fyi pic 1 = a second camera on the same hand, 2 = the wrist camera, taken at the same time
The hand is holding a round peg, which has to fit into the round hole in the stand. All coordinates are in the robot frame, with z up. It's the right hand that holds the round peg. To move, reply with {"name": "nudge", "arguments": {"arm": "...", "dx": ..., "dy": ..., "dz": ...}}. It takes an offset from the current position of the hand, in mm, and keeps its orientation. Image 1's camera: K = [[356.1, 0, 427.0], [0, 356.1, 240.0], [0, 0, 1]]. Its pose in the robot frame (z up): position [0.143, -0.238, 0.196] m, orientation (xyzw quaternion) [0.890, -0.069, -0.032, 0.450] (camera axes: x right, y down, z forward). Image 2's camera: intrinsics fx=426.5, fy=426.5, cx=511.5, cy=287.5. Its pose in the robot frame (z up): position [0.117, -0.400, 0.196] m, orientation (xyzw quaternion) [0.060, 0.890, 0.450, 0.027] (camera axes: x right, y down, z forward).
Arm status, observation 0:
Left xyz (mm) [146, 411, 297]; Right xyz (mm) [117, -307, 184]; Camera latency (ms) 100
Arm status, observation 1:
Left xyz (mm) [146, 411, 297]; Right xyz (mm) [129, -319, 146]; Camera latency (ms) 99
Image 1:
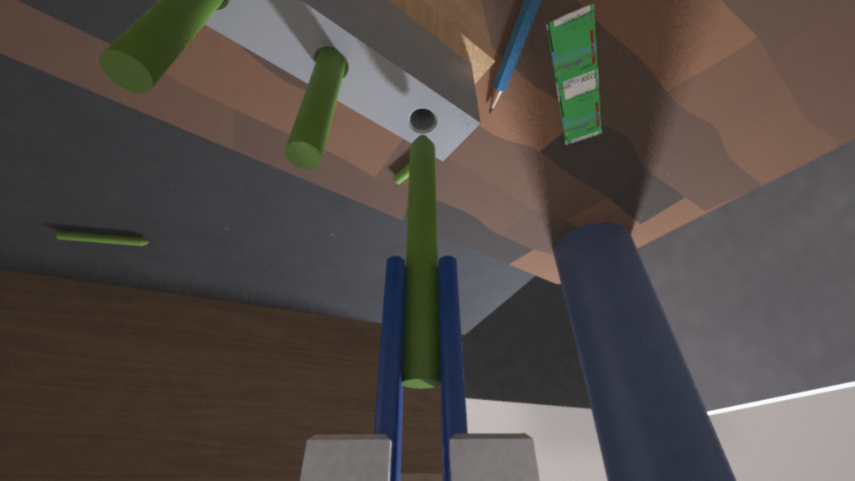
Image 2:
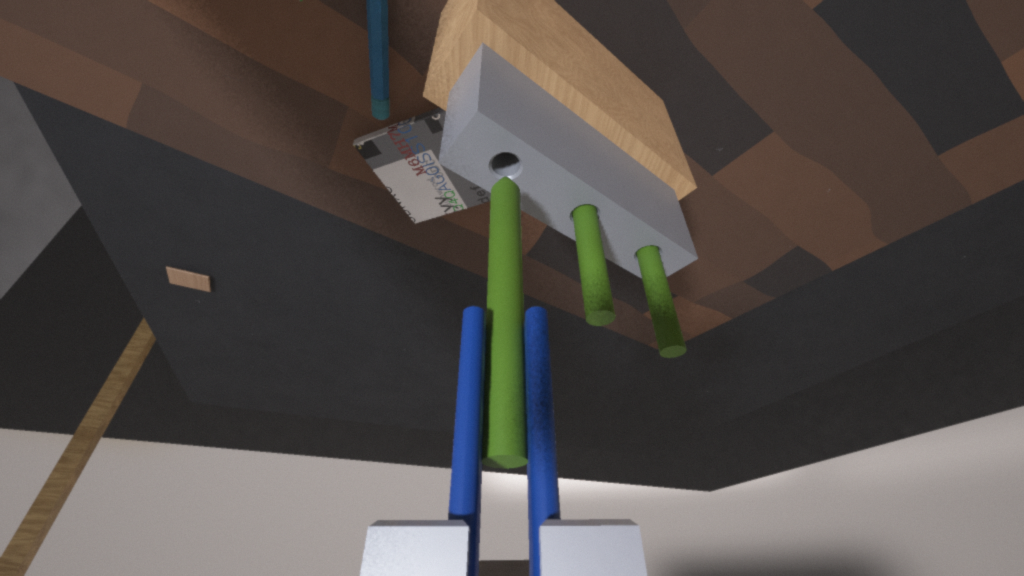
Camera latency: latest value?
99 ms
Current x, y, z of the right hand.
[129, -319, 146]
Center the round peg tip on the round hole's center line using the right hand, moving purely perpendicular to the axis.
{"name": "nudge", "arguments": {"arm": "right", "dx": 0, "dy": 1, "dz": 0}}
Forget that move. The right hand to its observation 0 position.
{"name": "nudge", "arguments": {"arm": "right", "dx": -12, "dy": 12, "dz": 38}}
